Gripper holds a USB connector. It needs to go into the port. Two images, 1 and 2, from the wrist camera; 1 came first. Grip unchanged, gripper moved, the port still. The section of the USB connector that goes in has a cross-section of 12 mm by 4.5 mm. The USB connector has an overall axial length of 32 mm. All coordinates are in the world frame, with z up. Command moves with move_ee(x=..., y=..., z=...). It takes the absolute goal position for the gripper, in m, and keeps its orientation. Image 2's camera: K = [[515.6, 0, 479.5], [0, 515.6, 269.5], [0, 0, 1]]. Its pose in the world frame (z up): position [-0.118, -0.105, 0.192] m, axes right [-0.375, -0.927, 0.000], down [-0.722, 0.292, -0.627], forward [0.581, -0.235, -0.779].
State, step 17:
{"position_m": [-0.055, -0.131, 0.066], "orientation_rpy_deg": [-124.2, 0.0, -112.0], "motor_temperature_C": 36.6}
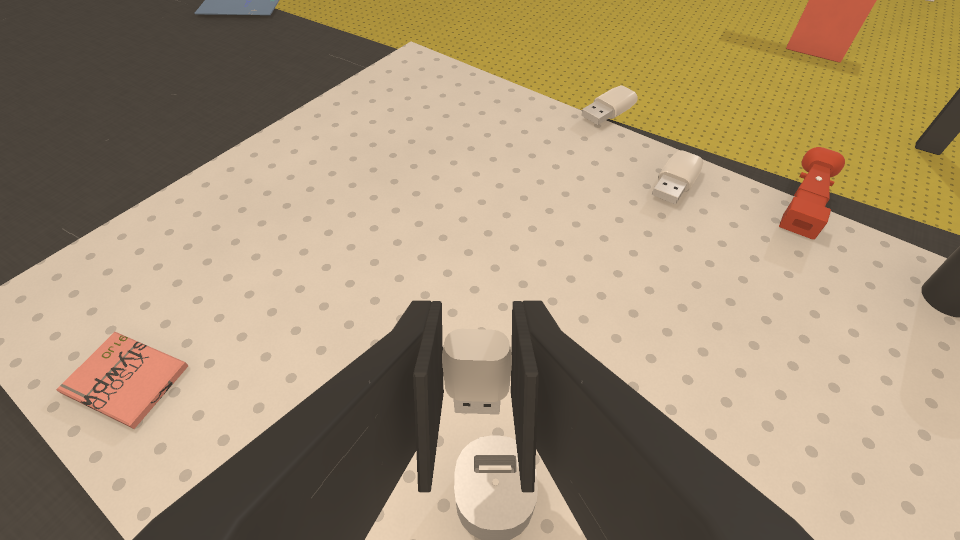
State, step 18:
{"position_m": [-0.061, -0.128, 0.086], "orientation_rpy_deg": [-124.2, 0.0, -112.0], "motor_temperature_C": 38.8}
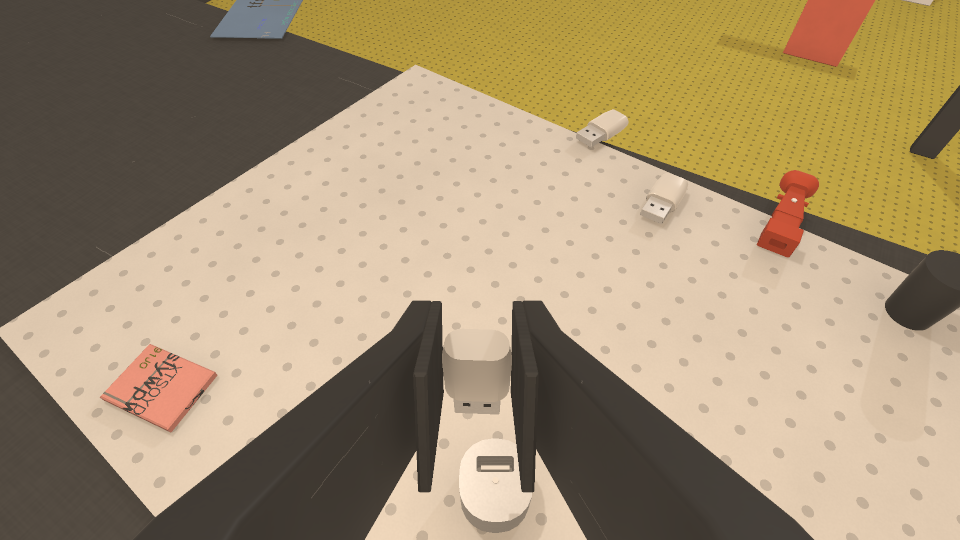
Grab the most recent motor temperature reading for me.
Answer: 38.8 C
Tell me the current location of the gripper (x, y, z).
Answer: [-0.061, -0.128, 0.086]
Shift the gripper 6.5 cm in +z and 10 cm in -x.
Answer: move_ee(x=-0.161, y=-0.128, z=0.151)
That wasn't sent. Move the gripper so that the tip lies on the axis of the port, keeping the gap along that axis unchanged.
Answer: move_ee(x=-0.063, y=-0.133, z=0.086)
